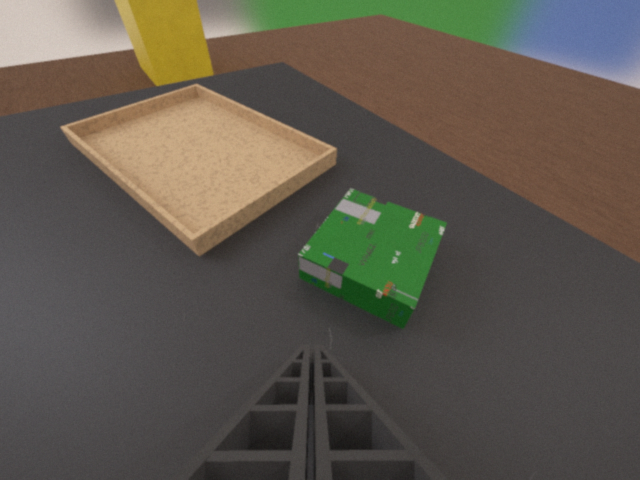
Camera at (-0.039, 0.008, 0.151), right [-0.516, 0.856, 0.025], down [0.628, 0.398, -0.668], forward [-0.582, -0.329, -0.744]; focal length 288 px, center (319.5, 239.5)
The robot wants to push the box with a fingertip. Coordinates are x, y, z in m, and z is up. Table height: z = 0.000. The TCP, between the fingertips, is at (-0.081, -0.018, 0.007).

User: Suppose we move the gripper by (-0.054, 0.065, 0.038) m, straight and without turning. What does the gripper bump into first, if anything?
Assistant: Nothing

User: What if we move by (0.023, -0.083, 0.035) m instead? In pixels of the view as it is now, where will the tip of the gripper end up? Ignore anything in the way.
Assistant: (124, 279)
